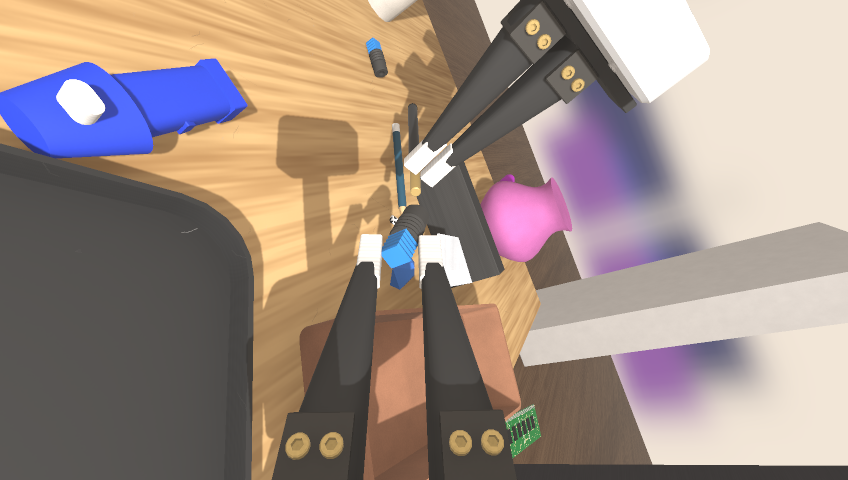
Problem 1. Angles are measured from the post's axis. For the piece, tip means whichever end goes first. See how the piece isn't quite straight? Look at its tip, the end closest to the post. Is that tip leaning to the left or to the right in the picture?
Right
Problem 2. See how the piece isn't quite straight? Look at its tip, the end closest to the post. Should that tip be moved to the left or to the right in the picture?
Left
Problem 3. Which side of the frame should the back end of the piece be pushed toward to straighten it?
Right
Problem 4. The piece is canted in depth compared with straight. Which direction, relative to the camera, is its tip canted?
Away from the camera
